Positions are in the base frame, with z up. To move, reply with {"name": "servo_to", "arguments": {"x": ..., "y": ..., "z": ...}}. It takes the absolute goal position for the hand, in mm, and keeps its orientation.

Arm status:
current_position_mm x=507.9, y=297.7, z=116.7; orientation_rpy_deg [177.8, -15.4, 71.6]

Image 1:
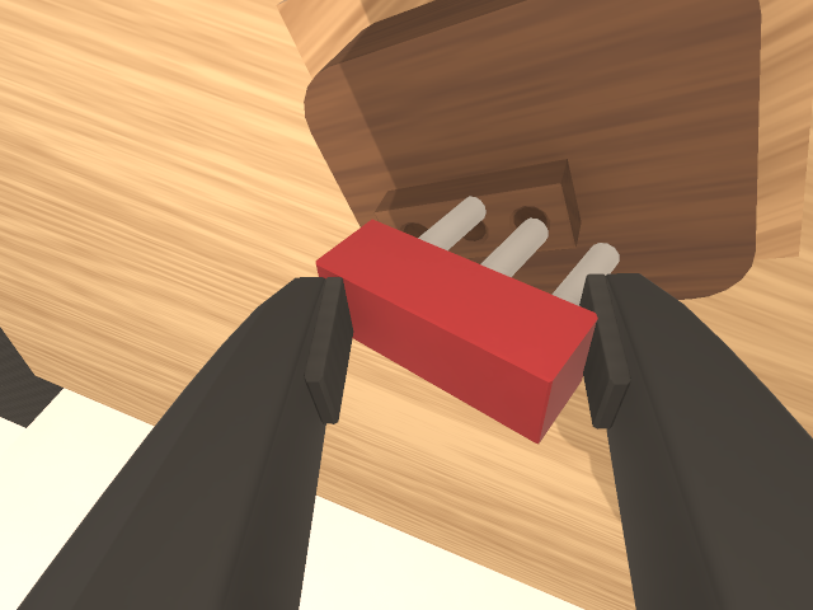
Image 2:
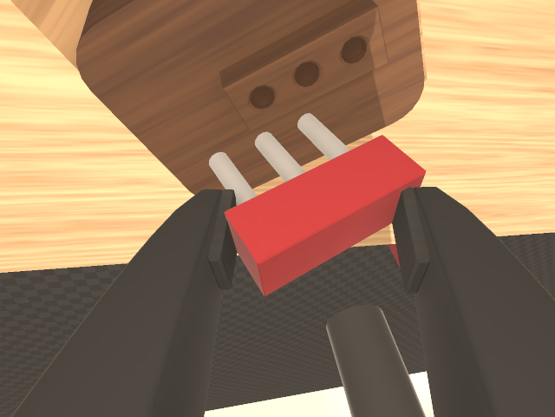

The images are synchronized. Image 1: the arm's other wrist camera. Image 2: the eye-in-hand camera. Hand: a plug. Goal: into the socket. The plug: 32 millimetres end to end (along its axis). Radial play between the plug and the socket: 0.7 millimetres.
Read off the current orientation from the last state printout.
[177.8, -15.4, 71.6]
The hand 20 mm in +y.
{"name": "servo_to", "arguments": {"x": 507.9, "y": 317.7, "z": 116.7}}
